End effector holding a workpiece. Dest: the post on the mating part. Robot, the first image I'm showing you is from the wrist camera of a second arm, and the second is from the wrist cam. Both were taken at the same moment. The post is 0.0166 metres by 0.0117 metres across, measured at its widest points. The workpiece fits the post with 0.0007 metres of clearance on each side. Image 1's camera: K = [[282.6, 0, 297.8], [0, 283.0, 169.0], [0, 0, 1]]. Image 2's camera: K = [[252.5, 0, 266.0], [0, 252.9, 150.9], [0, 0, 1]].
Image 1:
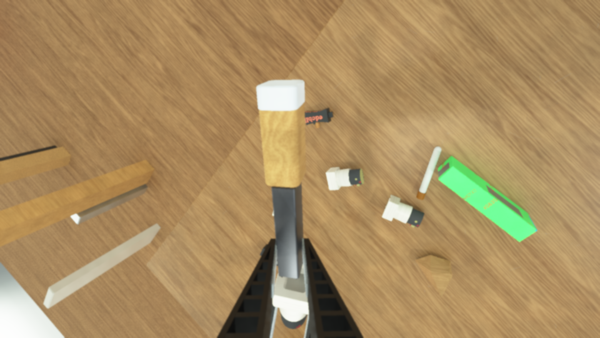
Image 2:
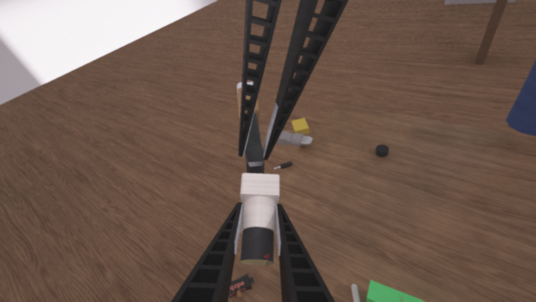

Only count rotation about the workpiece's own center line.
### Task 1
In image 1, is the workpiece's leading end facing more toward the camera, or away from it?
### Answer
toward
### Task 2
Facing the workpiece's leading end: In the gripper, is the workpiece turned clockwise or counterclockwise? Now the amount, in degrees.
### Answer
0°
